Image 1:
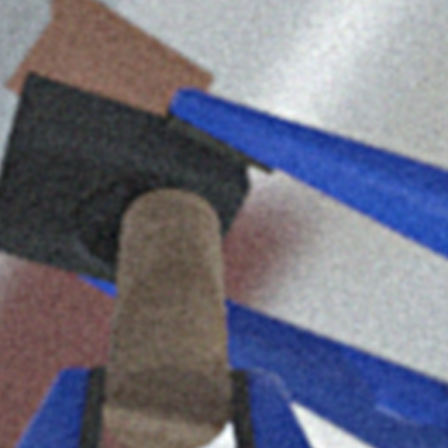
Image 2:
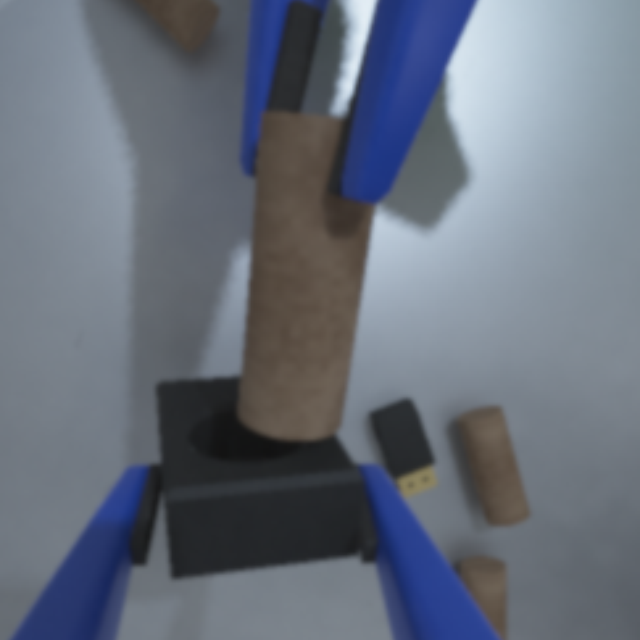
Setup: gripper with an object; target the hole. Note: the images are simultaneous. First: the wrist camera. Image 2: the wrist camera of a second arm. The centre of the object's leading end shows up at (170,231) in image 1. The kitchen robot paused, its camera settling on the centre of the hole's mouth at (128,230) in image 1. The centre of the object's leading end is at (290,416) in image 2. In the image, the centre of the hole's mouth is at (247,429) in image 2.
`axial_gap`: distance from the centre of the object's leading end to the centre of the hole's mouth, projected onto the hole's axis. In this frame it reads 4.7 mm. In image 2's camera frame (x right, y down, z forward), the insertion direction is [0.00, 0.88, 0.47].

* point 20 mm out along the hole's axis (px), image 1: (121,307)
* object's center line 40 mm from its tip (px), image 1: (168,396)
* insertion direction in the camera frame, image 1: [0.01, -0.68, 0.73]
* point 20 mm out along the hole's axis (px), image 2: (245,316)
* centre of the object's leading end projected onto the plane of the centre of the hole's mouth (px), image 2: (289,442)
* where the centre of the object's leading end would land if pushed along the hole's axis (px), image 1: (171,214)

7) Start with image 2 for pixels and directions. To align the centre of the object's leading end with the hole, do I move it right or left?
left

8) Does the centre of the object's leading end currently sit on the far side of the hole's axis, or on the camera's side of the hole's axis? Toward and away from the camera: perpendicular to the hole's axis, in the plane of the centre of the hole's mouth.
camera's side

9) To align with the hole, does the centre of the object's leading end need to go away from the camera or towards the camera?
away

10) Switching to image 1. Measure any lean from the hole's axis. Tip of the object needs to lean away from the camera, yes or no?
No

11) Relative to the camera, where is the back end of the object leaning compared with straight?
Toward the camera
